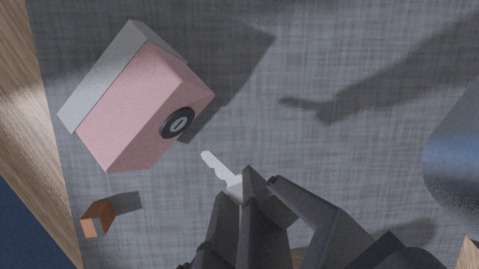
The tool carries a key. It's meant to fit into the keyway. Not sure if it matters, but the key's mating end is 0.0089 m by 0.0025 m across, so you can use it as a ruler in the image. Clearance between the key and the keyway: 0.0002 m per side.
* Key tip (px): (202, 152)
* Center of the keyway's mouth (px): (178, 124)
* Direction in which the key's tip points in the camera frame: [-0.71, -0.60, 0.37]
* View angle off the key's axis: 65°
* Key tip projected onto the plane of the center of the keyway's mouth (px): (177, 124)

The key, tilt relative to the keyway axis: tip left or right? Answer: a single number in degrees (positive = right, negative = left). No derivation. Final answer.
-5

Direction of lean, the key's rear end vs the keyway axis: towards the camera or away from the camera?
Towards

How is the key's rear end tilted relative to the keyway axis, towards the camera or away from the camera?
Towards

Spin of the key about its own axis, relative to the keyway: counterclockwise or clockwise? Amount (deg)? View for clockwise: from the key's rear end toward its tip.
Unclear from this view: probably between 21° clockwise and 15° counterclockwise. A closer look or another angle would help.
